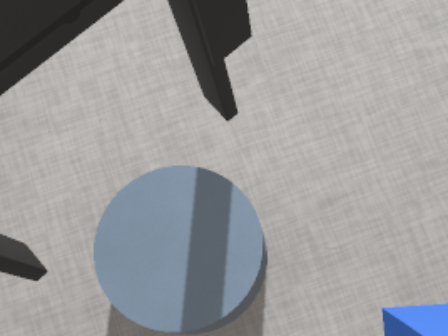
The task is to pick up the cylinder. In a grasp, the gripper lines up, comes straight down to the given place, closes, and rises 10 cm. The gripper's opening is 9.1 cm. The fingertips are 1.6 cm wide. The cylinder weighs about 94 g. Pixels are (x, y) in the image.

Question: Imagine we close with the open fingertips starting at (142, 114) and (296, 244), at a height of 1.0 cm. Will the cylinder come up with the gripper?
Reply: No
